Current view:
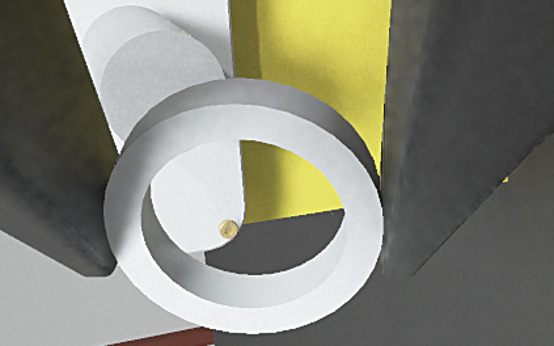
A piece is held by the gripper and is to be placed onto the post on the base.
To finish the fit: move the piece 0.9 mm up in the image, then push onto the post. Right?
Not yet. Swing the piece's rear end 19.8° right and 14.3° up in the image, pivoting on its leading end. Then make that move, and guide it straight on.
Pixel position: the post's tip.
(165, 94)
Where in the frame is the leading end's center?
(249, 198)
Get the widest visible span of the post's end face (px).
127 px
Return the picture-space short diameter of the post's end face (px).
125 px
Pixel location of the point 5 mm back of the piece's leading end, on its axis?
(245, 221)
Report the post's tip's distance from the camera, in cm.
16.2 cm
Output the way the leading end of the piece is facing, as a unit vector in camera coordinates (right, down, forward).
[0.00, -0.59, 0.81]
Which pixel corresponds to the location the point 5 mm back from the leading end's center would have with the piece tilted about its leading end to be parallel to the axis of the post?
(260, 211)
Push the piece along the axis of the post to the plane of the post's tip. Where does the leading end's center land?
(165, 99)
